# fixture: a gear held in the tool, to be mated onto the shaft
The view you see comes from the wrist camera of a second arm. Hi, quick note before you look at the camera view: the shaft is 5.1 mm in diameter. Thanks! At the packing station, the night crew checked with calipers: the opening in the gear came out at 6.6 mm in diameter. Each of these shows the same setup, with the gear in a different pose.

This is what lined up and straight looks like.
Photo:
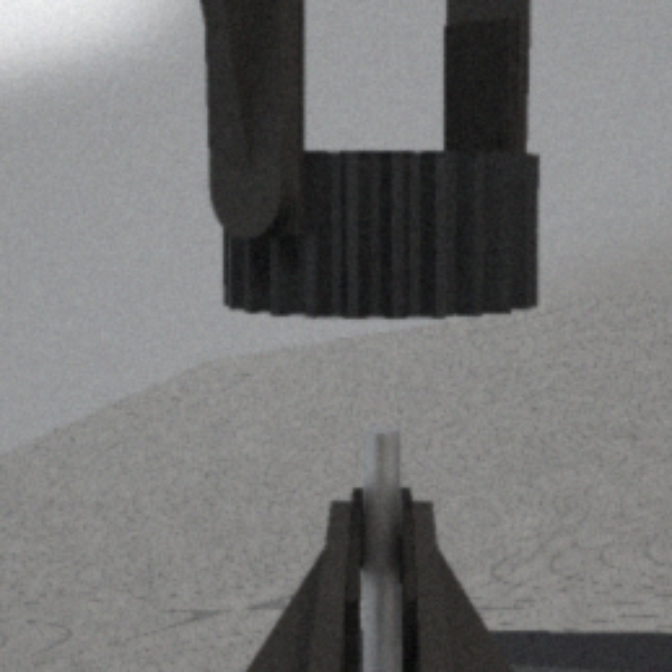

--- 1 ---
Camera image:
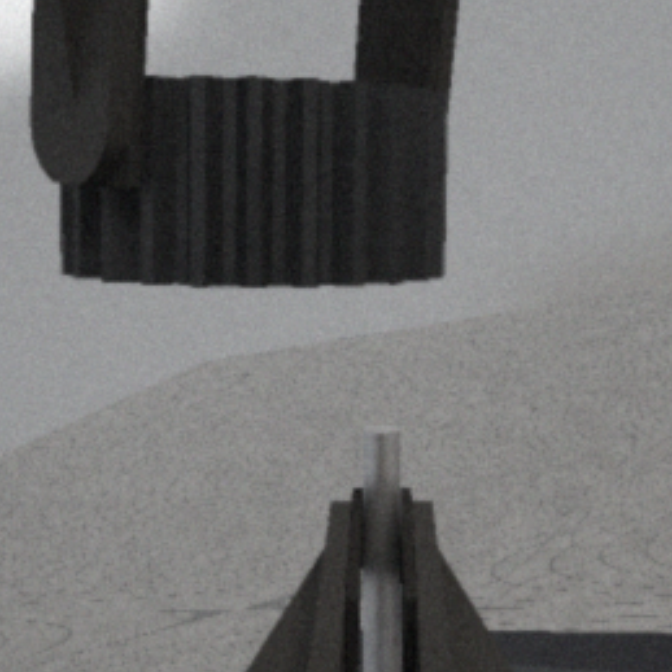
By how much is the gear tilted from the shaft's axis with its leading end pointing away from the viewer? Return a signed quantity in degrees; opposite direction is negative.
0

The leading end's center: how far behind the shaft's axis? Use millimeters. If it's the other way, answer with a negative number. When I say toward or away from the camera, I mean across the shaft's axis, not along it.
-26.7

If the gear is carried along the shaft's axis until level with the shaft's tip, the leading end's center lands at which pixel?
[258, 477]

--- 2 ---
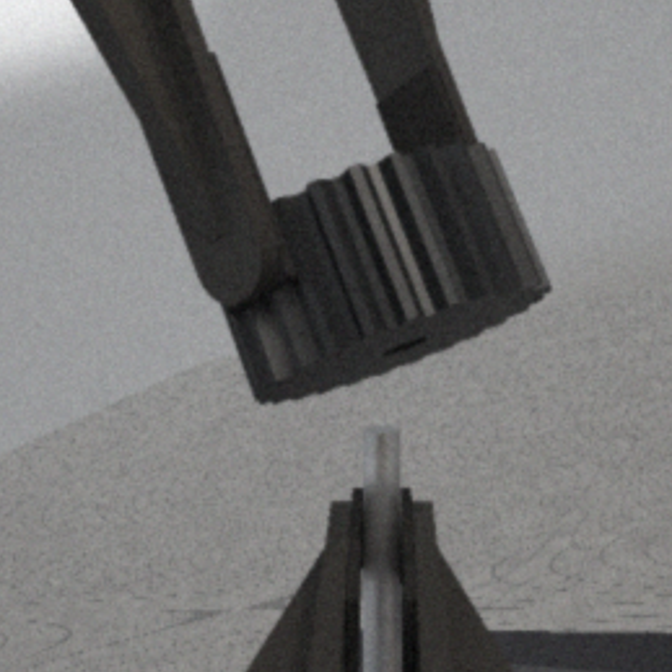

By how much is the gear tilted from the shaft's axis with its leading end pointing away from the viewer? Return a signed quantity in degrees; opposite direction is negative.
-16

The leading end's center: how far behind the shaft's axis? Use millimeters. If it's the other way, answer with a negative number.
-2.4

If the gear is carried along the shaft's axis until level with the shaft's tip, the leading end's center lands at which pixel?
[405, 432]

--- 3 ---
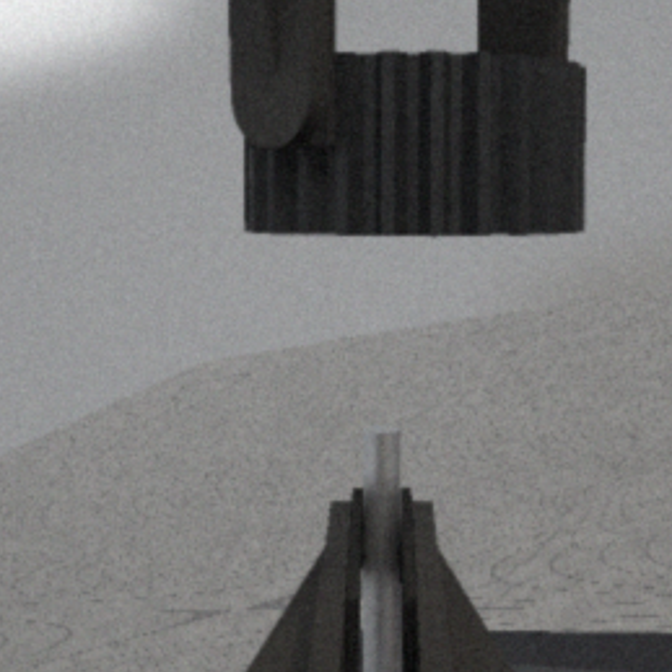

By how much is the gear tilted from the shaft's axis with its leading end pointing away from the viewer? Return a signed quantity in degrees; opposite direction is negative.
0

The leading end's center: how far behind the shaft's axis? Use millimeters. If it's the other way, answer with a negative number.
-11.4

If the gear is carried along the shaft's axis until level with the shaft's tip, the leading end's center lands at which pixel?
[414, 447]

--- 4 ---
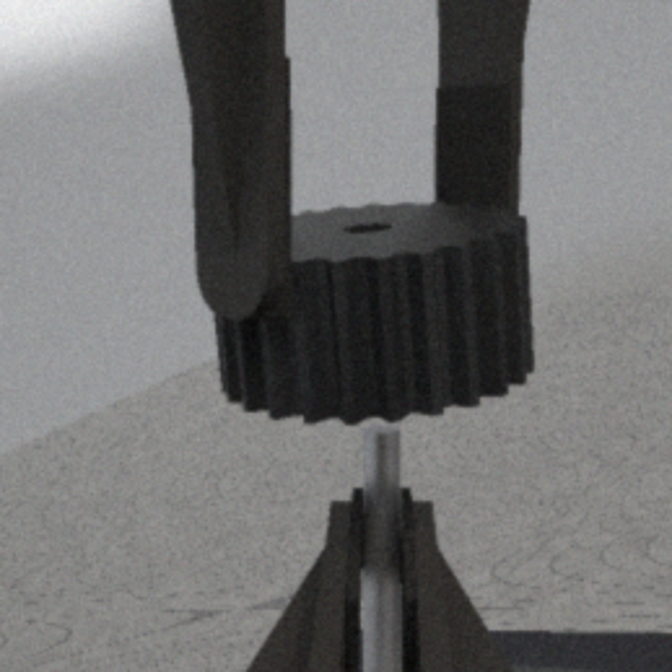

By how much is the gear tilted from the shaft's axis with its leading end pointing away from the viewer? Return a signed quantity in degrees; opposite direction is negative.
8

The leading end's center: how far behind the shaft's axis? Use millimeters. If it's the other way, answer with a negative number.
-0.4

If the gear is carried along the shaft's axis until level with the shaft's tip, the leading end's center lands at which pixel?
[378, 429]

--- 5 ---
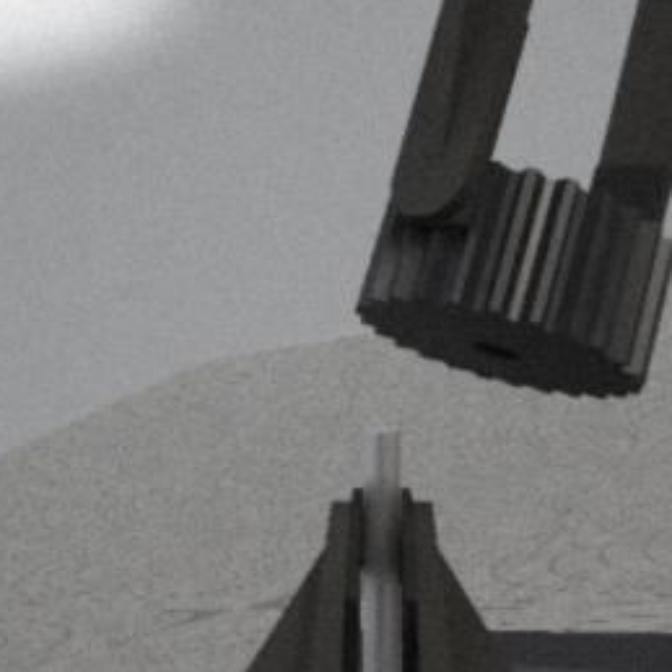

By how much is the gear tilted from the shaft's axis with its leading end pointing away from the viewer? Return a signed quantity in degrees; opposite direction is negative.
-21

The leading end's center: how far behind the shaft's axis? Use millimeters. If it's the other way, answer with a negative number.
7.9

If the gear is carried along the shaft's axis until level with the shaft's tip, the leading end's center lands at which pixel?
[496, 418]

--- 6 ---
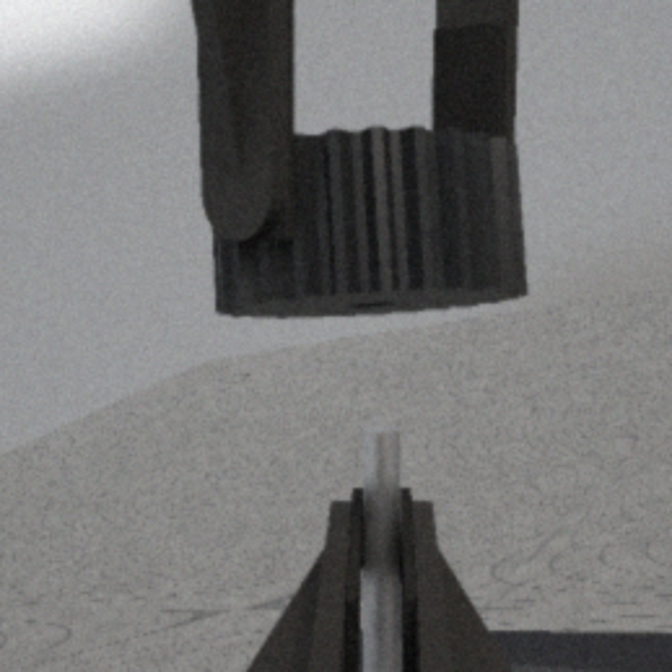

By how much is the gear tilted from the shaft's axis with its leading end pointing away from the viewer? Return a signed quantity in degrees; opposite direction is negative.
-10

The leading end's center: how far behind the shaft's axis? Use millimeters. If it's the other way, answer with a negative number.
0.7

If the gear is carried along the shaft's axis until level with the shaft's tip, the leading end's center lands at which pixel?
[373, 428]

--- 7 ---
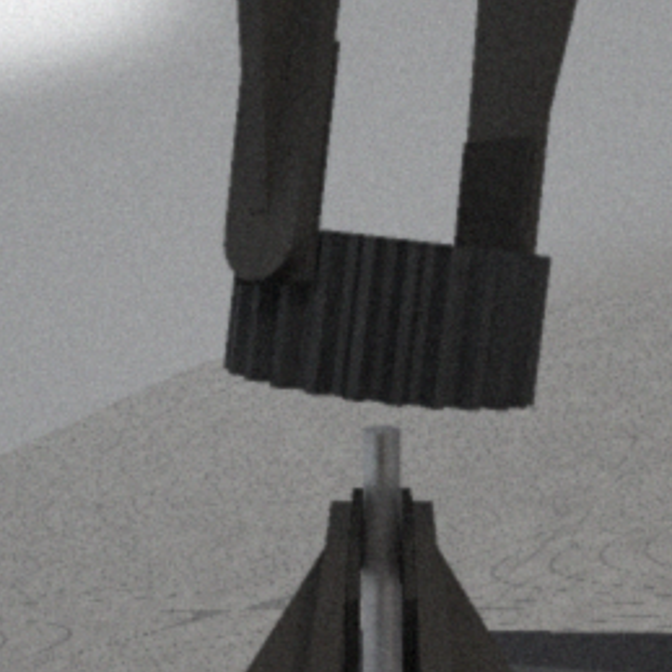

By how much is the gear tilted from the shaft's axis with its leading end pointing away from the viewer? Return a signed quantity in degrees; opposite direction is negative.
-2

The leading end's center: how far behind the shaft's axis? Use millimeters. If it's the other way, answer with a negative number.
0.1

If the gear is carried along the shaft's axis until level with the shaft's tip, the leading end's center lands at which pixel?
[379, 429]
